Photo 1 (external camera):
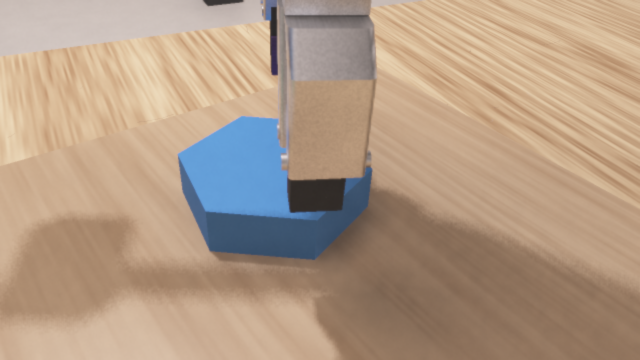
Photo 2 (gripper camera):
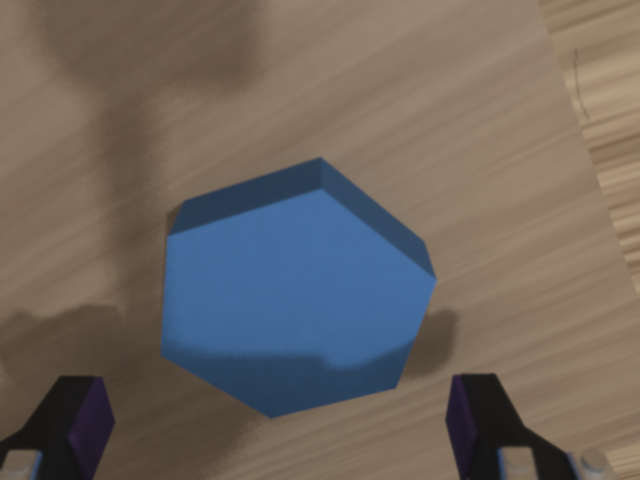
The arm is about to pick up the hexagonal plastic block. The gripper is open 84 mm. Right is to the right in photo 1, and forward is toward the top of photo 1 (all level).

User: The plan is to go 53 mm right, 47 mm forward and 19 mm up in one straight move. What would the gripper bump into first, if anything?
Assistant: Nothing
